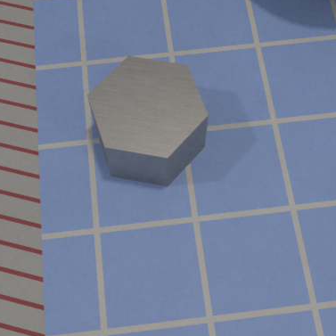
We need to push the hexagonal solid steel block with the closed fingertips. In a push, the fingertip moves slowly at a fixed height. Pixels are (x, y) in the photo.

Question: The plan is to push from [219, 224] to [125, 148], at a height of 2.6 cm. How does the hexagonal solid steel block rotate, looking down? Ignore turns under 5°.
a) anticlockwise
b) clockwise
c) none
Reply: b
